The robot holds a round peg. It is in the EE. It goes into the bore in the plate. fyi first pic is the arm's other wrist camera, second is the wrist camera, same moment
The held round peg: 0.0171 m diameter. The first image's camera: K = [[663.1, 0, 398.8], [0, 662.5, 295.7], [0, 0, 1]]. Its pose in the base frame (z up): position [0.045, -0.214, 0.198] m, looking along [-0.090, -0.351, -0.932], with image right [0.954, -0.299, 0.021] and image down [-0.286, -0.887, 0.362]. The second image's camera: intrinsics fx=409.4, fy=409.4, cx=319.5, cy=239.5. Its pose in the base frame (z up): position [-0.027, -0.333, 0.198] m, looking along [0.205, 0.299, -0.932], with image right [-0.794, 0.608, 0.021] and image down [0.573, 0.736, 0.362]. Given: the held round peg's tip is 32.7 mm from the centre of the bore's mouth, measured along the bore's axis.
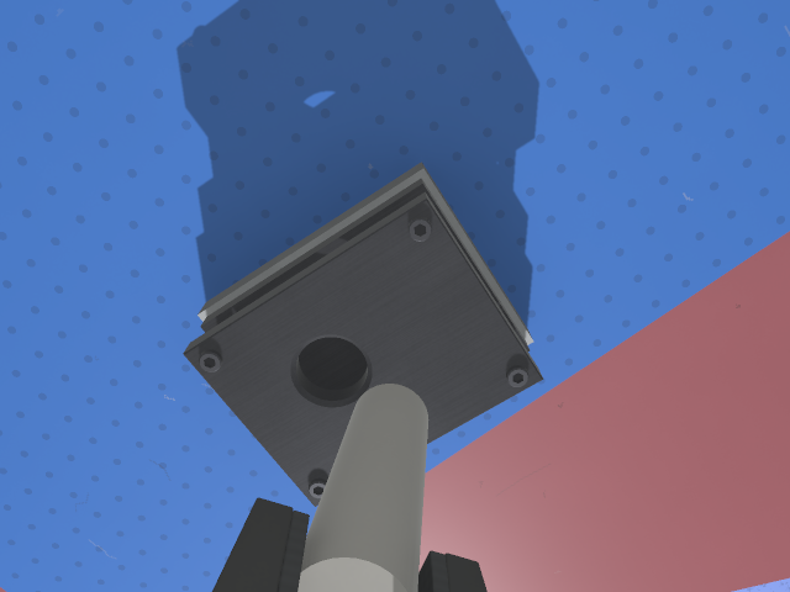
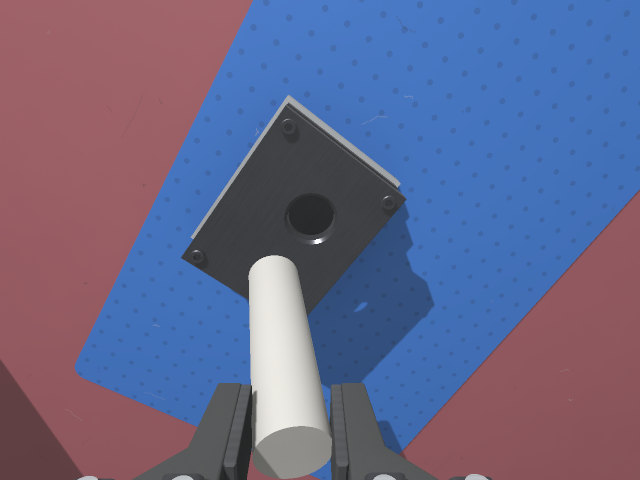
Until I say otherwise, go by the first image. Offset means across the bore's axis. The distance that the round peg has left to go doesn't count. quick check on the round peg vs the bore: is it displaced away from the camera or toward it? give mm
toward the camera, 6.3 mm
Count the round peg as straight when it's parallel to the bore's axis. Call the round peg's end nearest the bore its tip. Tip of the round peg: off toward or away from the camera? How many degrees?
Away, 9.5°
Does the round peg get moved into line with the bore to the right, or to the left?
left
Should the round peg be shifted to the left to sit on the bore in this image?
Yes
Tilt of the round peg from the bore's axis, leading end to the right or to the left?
Right
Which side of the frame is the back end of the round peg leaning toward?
Left
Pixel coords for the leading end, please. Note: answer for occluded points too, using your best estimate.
(390, 419)
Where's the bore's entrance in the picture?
(331, 371)
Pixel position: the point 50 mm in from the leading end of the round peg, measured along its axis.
(364, 544)
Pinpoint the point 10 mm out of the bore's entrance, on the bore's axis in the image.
(328, 389)
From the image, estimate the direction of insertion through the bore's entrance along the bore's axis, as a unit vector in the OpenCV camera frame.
[-0.02, -0.36, 0.93]
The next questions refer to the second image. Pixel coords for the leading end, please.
(273, 276)
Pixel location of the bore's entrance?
(311, 219)
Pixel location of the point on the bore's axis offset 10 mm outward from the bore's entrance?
(311, 227)
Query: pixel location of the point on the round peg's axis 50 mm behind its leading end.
(286, 390)
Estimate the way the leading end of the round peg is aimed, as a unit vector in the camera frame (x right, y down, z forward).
[-0.16, -0.48, 0.86]
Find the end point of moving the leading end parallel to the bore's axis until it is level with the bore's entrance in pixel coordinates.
(280, 242)
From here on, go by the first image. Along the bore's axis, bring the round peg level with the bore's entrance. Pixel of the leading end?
(389, 355)
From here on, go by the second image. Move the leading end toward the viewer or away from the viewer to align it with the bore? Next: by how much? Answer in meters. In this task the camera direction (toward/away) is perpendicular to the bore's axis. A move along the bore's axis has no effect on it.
Toward, 0.0115 m
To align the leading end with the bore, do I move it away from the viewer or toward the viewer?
Toward
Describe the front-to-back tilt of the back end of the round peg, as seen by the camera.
Leaning away from the camera
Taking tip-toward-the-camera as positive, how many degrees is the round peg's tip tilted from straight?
6.7 degrees
